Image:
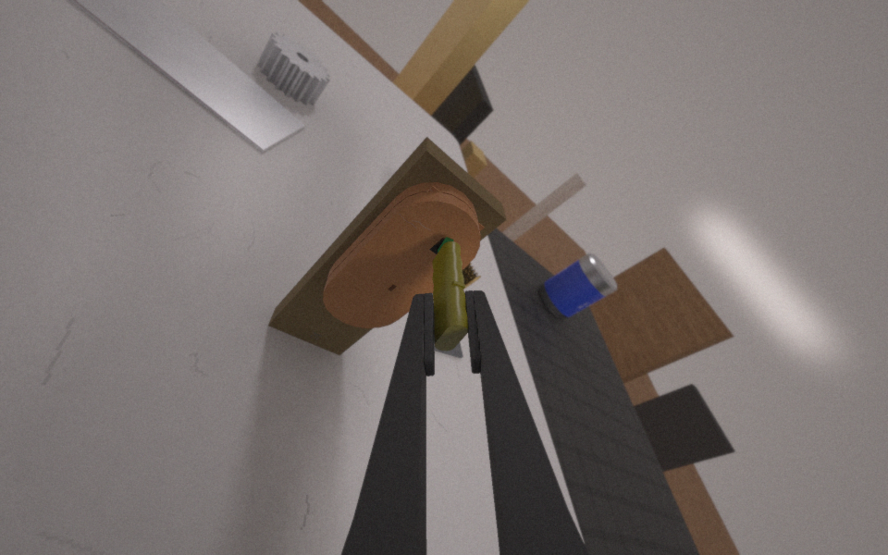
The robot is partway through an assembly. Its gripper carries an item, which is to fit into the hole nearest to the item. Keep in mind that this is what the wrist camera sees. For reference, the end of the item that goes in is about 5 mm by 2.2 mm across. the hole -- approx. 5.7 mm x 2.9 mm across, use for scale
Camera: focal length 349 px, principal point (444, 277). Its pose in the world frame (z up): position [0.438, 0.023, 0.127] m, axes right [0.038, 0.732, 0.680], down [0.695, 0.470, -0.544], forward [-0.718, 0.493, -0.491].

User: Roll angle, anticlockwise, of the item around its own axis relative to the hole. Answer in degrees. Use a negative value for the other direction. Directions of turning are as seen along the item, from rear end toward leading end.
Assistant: 16
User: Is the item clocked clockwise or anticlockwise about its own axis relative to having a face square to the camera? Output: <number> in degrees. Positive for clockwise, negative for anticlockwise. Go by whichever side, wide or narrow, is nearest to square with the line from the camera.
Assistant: 30
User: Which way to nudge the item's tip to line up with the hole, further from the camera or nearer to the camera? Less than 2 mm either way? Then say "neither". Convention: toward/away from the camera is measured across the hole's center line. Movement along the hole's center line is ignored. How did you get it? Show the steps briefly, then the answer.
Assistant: Leading end at (445, 244), hole at (440, 246)
Gap along the axis ≈ 1.0 mm
Pushed straight in, it lands at (445, 242)
Its miss has a component of 3.8 px nearer to the camera
Scale that way ≈ 2.91 px/mm
Offset = 3.8 / 2.91 = 1.3 mm
Answer: neither
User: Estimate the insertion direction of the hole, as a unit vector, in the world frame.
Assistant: [-1.00, 0.01, 0.00]
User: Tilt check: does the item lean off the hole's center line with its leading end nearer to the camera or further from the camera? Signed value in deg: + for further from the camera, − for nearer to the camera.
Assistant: 0
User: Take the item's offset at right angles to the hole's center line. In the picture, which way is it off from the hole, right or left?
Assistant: right
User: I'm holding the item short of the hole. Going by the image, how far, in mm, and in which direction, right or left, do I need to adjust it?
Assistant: 1.5 mm, left
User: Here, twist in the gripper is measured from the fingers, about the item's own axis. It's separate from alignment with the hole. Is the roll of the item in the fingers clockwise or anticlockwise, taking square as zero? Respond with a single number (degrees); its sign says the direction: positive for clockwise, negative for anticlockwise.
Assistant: 30
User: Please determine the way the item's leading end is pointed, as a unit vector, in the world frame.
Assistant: [-1.00, 0.00, 0.01]
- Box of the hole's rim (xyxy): [429, 237, 451, 254]
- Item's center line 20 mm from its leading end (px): (448, 299)
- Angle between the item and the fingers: 0 degrees
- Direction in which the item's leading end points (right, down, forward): [-0.03, -0.70, 0.72]
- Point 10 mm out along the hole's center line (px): (441, 271)
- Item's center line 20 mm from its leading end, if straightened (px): (448, 299)
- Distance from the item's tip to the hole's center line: 2.0 mm
